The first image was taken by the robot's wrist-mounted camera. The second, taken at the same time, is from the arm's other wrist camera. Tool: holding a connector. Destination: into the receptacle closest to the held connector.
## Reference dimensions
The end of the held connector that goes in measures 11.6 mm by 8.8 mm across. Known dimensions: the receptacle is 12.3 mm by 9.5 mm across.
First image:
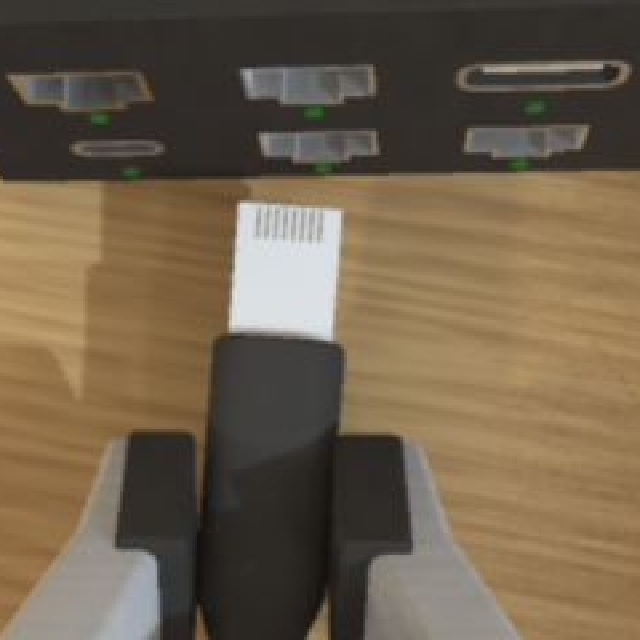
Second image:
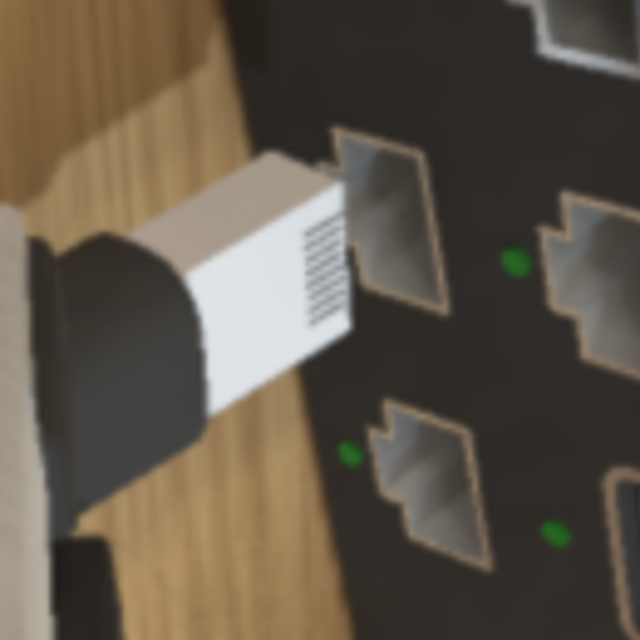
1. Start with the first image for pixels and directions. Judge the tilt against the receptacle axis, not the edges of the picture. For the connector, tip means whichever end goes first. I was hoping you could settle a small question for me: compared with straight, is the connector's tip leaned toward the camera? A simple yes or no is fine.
Yes
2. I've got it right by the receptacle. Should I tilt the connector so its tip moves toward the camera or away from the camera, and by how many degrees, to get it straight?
Tip away from the camera, 2.7°
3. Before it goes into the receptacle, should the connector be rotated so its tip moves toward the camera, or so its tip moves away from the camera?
It should be rotated so its tip moves away from the camera.
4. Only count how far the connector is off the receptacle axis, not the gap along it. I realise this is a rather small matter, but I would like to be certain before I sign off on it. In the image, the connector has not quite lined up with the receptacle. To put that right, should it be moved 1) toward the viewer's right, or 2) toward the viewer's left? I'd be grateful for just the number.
1
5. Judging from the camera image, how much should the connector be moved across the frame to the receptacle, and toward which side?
3 mm toward the right
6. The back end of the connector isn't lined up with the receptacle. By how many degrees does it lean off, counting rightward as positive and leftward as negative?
-4.3°
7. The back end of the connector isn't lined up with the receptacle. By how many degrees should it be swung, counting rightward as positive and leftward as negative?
+4.3°
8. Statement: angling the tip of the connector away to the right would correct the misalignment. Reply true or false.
false
